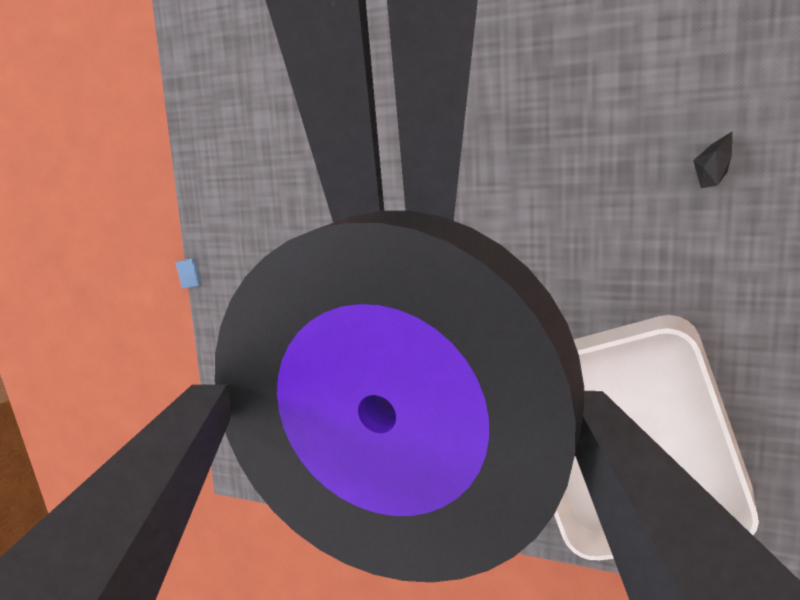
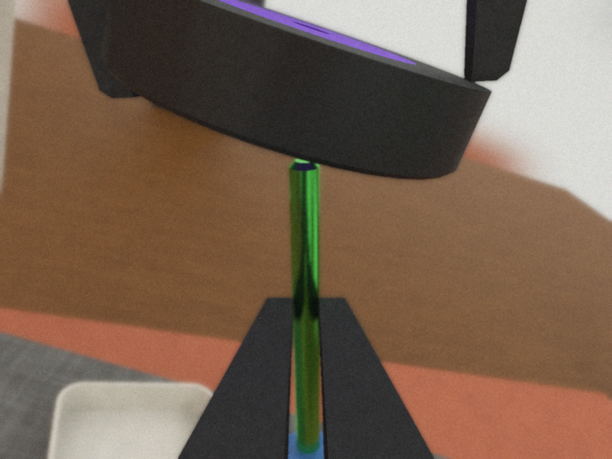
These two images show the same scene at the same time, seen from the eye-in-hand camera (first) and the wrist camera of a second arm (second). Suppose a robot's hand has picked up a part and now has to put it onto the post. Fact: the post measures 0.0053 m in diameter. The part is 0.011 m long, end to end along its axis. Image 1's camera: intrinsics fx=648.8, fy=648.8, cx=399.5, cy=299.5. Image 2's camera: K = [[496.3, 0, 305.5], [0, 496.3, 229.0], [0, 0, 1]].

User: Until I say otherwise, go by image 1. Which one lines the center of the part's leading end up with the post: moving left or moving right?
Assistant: left

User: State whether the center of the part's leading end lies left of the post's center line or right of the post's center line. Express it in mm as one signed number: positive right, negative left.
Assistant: 0.6

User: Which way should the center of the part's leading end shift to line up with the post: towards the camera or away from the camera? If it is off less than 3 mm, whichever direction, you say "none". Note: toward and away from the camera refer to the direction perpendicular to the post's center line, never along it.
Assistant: away

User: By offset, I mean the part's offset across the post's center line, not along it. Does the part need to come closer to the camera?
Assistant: No.

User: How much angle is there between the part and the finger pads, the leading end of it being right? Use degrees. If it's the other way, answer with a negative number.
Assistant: 21

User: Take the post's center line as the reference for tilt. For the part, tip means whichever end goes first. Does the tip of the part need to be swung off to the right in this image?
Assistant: No.

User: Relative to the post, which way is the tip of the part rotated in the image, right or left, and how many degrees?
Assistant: Right, 18 degrees

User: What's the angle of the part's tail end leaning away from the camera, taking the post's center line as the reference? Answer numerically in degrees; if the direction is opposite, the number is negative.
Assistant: 3

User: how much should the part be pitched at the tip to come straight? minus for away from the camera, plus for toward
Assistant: -3°
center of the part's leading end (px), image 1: [406, 382]
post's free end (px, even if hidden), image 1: [399, 404]
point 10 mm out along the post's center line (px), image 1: [396, 432]
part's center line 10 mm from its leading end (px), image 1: [380, 410]
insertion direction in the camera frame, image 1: [0.05, -0.27, 0.96]
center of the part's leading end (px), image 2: [288, 107]
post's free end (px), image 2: [304, 160]
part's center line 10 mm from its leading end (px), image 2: [308, 36]
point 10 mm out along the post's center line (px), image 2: [303, 99]
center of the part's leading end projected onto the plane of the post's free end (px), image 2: [289, 175]
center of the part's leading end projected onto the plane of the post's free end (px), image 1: [408, 357]

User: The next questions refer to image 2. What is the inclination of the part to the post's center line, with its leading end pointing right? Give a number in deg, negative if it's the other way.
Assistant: -18
